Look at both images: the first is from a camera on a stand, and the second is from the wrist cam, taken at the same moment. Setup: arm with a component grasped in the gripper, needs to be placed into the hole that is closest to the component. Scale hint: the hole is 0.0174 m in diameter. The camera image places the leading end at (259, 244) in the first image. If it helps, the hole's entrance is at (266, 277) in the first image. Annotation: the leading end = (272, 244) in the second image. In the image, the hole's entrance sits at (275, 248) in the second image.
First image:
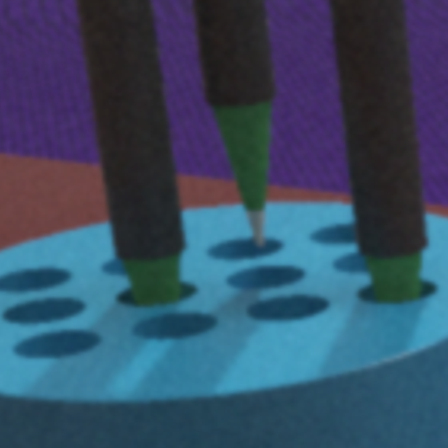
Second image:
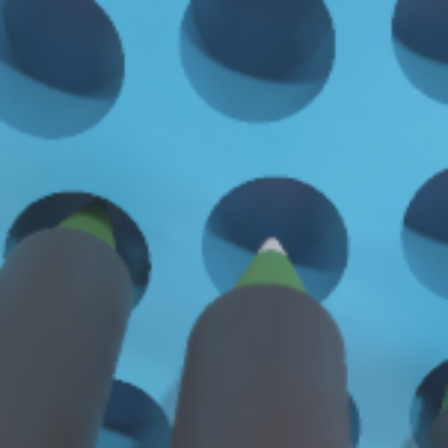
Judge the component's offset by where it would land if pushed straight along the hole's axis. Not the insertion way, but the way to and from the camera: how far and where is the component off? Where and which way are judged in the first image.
2.7 mm too far from the camera
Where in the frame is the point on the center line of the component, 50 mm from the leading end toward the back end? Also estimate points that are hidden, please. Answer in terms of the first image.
(230, 18)
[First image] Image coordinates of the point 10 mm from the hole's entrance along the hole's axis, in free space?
(260, 233)
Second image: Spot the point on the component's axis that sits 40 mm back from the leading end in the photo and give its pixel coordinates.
(264, 389)
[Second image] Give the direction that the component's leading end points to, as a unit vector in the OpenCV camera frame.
[0.00, -0.48, 0.88]
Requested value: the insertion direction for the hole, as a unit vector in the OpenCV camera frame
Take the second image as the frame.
[0.00, -0.48, 0.88]
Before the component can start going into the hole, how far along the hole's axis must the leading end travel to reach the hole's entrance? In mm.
6.7 mm
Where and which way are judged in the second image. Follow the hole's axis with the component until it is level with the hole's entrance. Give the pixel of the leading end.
(273, 225)
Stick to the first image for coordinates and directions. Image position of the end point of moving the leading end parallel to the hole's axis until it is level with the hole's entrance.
(263, 273)
